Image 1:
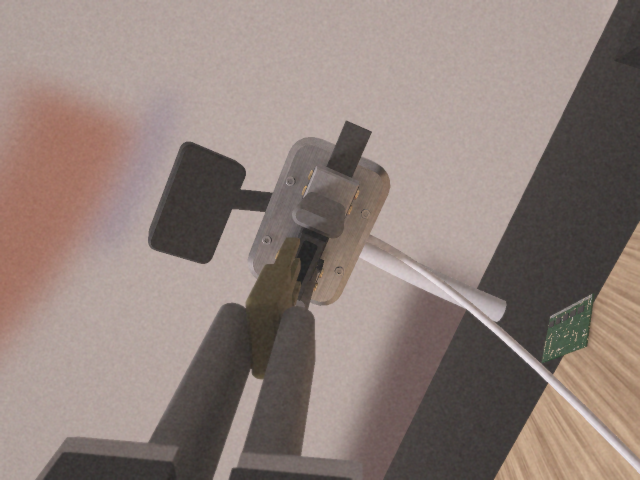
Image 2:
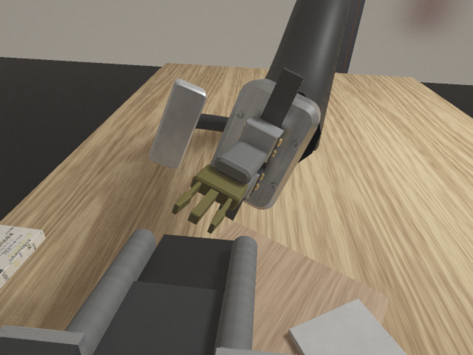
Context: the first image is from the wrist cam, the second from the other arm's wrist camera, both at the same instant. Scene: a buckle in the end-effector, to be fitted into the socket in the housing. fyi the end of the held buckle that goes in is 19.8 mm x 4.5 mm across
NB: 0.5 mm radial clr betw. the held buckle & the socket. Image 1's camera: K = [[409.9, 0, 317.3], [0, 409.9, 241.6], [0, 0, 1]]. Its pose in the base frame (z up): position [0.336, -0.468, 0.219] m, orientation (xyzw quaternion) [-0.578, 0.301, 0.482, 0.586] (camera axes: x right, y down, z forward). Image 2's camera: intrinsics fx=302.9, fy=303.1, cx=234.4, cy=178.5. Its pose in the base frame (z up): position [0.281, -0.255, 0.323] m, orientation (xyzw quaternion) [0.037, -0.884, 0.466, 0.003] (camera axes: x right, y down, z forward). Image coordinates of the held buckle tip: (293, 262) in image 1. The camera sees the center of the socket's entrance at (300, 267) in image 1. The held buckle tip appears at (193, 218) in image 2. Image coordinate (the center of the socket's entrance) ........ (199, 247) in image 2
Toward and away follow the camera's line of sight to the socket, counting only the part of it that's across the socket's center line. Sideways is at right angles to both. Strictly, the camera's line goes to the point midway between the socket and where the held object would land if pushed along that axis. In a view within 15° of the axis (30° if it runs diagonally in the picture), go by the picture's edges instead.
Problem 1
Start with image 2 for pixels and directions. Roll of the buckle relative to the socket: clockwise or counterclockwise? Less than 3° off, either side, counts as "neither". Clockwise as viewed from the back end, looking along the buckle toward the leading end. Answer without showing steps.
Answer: counterclockwise
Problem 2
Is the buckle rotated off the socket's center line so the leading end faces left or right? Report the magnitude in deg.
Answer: 8.9° left
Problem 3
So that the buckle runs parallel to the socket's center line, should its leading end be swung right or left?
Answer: right
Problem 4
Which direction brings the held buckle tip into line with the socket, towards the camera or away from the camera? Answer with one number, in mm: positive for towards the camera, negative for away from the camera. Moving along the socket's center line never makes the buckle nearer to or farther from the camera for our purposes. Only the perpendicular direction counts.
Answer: -0.5
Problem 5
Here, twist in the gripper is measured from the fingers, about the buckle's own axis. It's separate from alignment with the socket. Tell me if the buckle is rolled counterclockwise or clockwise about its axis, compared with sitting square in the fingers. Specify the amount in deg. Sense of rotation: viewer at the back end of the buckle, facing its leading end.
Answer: 0.1° counterclockwise
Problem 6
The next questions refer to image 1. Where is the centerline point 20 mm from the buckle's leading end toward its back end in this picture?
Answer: (281, 294)
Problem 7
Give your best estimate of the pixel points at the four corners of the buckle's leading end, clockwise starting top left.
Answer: (285, 237), (299, 237), (301, 286), (287, 285)
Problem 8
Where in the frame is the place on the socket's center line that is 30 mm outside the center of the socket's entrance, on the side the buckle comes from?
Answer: (286, 301)
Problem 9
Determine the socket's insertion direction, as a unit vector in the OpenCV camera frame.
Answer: [0.09, -0.26, 0.96]
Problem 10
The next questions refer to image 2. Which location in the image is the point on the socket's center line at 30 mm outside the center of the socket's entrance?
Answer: (215, 205)
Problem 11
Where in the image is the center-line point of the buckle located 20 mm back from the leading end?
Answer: (211, 197)
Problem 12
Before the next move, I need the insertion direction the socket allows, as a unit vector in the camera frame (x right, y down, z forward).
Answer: [-0.13, 0.42, -0.90]
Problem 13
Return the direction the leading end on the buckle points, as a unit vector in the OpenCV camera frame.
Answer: [-0.28, 0.37, -0.89]
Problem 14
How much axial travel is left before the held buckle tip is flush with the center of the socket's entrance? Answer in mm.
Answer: 13.4 mm
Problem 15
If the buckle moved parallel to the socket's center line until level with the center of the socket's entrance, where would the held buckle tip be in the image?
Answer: (183, 239)
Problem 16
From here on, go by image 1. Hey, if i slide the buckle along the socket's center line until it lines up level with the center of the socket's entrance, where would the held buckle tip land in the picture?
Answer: (299, 250)
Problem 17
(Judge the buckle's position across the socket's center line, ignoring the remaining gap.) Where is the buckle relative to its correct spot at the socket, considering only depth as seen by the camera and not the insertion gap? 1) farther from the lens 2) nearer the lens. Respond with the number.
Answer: 2
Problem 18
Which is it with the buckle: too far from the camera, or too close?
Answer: Too close to the camera, 5.7 mm.
